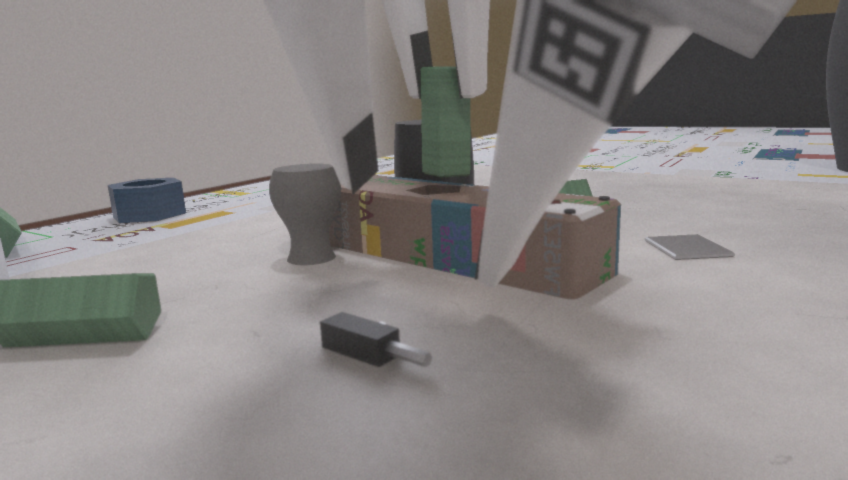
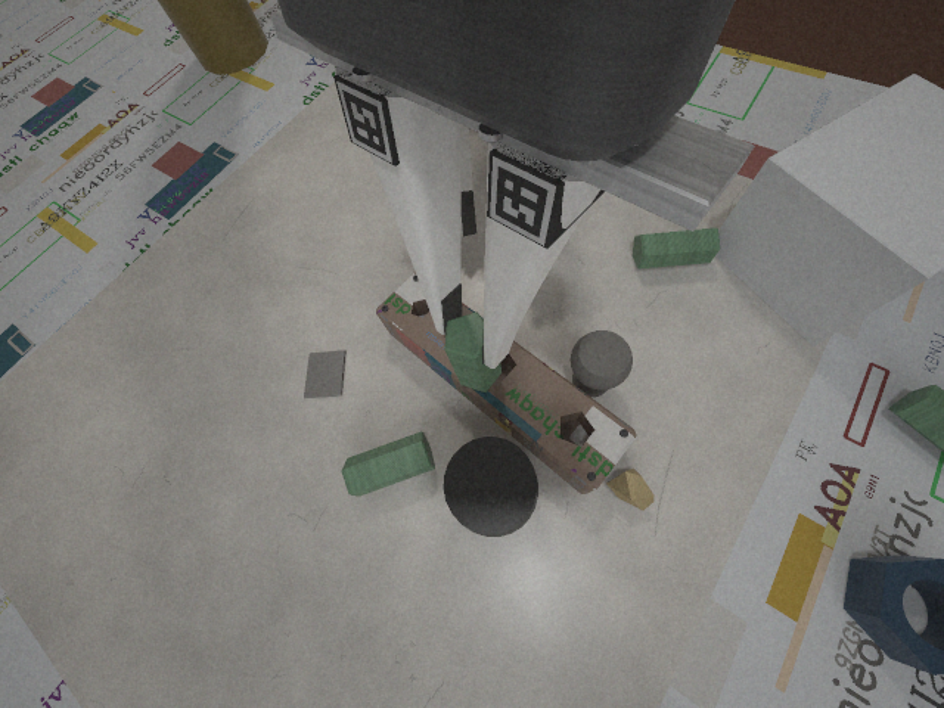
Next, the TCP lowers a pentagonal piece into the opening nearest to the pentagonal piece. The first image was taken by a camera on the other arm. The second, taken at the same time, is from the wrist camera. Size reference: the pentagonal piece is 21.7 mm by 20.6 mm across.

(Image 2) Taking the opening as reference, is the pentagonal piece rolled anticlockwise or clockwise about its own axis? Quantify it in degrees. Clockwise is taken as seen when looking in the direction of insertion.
anticlockwise, 3°
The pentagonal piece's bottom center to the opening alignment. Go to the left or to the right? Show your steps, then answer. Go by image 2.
Bottom at (479, 373), opening at (492, 363)
Gap along the axis ≈ 5.7 mm
Pushed straight in, it lands at (480, 376)
Its miss has a component of 13.8 px to the left
Scale that way ≈ 1.9 px/mm
Offset = 13.8 / 1.9 = 7.3 mm
Answer: right
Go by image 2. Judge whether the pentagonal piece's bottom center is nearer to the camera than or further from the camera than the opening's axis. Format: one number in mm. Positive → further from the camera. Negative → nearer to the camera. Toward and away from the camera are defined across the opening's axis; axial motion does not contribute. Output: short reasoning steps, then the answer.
Image 2: bottom at (479, 373), opening at (492, 363)
Image 1: bottom at (448, 173), opening at (435, 189)
Let g be the gap along the axis, d the offset away from image 2's camera, and s the offset to the right in image 2
s ≈ -7.3 mm
In image 2 it looks -3.9 mm out along the axis: 0.37 g + 0.93 d + 0.04 s = -3.9
In image 1 it looks 6.8 mm out along the axis: 0.98 g - 0.17 d - 0.03 s = 6.8
Solving: g = 5.7 mm, d = -6.1 mm
Answer: -6.1
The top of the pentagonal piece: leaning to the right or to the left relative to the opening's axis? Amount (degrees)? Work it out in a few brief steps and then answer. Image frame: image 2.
Bottom at (479, 373)
30 mm back along its center line: (472, 348)
If it were straight, that would be at (473, 350)
The difference has a component of 1.4 px to the left
At about 2.25 px/mm, that's 1.4 / 2.25 = 0.6 mm
Its top leans asin(0.6 / 30) = 1° that way, so its bottom points to the right
Answer: left, 1°
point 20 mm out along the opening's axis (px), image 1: (433, 142)
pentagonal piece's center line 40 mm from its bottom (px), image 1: (448, 78)
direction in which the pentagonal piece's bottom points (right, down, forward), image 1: [0.02, 0.96, 0.28]
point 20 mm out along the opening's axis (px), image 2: (489, 348)
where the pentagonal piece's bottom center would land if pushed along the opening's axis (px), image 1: (448, 186)
